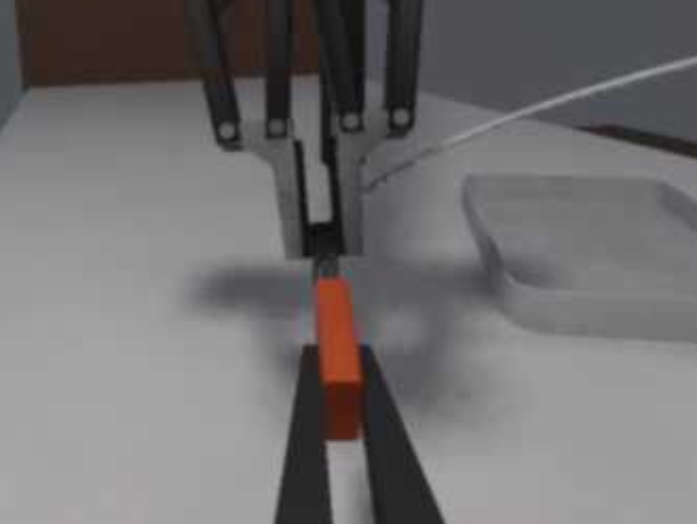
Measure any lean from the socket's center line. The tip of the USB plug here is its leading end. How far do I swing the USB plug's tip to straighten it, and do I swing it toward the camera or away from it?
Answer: 6°, away from the camera

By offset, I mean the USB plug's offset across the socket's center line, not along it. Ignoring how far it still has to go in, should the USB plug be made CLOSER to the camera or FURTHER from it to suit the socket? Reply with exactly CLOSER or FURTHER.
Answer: FURTHER

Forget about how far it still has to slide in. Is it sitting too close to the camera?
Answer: Yes

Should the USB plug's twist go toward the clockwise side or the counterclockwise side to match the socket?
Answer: counterclockwise
